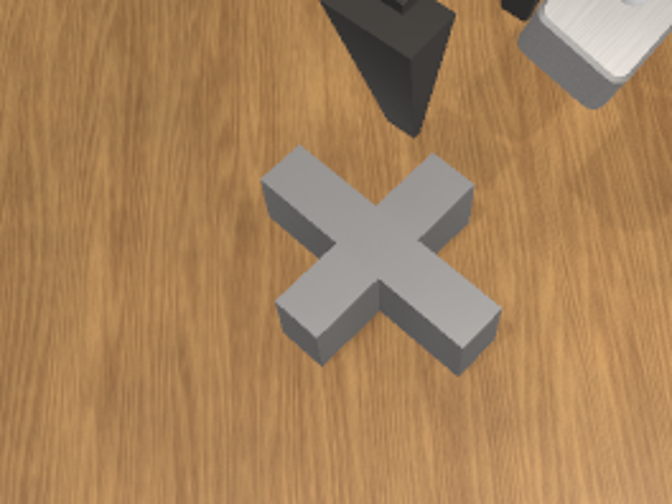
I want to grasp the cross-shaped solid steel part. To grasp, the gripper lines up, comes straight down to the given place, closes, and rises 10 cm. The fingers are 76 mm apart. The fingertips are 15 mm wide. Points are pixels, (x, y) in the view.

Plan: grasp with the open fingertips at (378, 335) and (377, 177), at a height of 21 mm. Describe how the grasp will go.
It's held firmly, and lifts cleanly.
